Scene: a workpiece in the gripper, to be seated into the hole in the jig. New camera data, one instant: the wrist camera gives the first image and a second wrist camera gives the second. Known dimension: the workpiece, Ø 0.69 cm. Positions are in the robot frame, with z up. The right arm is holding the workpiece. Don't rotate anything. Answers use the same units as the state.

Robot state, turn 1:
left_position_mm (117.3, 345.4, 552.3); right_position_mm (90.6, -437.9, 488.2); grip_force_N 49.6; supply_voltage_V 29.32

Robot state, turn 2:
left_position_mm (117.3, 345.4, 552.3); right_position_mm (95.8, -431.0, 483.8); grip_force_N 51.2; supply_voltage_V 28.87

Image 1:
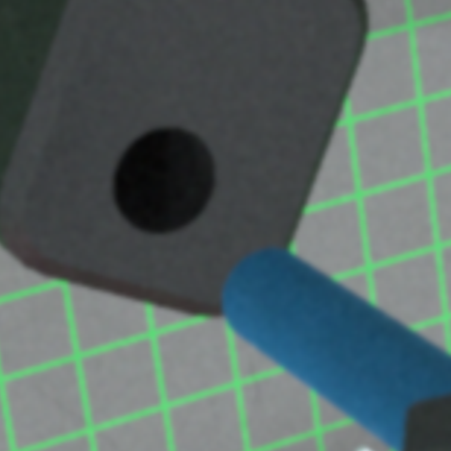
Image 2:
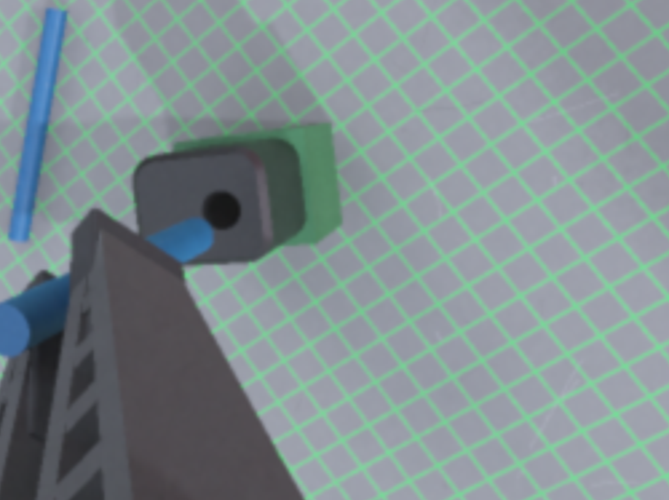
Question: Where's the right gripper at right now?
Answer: (95.8, -431.0, 483.8)
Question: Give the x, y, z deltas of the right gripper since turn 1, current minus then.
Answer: (5.2, 6.9, -4.4)
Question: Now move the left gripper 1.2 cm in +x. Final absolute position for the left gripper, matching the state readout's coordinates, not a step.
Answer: (129.3, 345.4, 552.3)
